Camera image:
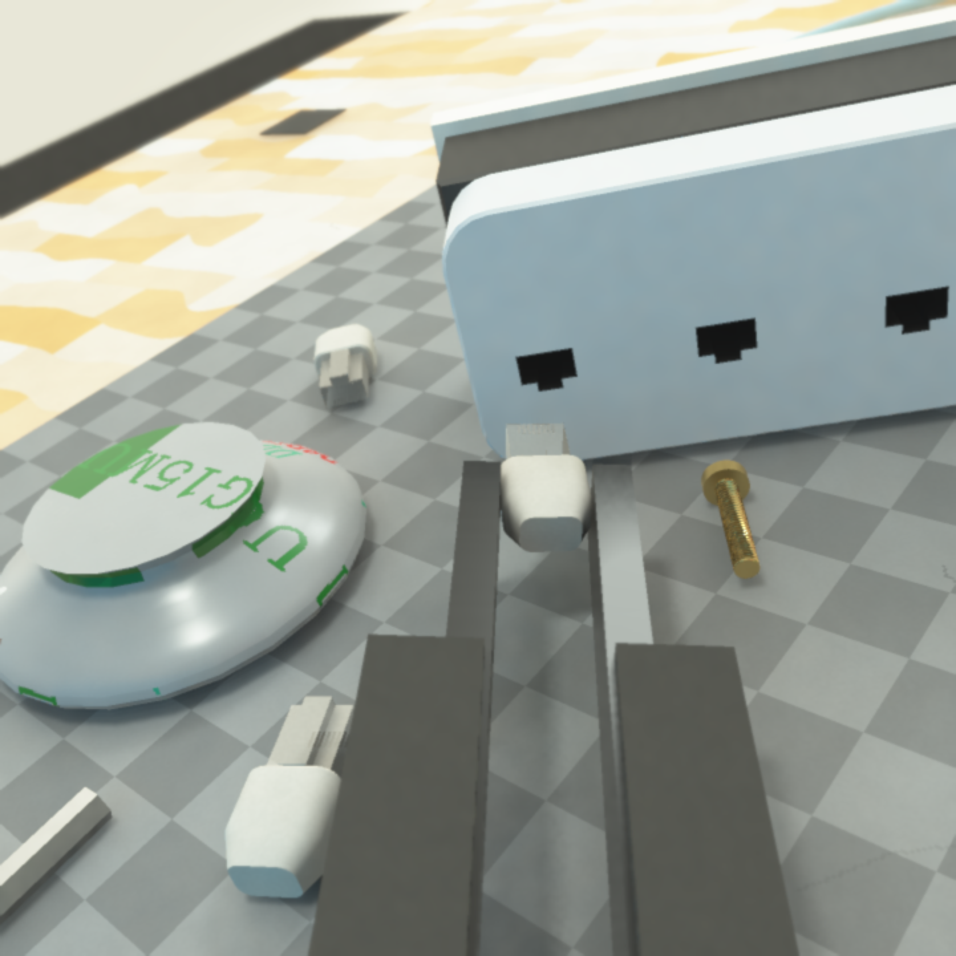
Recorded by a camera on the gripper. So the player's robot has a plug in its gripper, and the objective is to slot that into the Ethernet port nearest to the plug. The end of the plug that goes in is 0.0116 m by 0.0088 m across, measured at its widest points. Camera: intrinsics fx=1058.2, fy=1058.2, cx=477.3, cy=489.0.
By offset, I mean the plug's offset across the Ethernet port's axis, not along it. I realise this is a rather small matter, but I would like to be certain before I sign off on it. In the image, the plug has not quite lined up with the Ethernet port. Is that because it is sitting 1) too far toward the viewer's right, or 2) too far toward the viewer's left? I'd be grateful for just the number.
2

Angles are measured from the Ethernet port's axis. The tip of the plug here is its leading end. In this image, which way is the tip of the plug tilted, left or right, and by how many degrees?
Left, 5 degrees

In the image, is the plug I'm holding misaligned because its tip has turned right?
No

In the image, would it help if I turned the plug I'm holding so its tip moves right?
Yes

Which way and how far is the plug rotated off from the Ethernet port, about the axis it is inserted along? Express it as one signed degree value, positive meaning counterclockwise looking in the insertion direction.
-12°

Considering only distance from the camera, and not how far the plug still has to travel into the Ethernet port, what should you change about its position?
Move it closer to the camera

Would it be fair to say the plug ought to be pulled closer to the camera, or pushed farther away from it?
pulled

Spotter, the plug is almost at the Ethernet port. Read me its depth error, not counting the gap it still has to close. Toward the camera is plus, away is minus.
-7.9 mm
